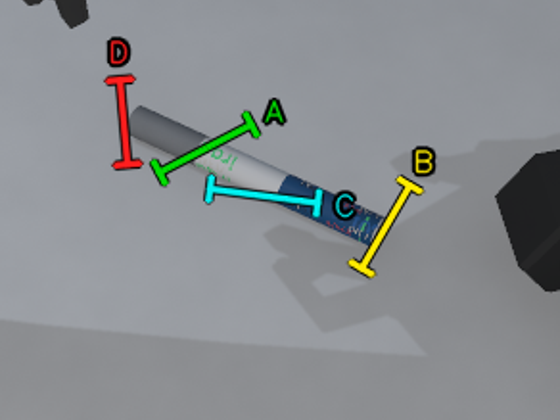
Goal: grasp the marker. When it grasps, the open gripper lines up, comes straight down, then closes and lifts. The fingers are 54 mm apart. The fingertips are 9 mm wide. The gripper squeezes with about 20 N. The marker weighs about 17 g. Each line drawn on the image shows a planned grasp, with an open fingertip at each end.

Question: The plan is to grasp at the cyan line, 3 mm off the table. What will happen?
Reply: A finger hits the marker on the way in.
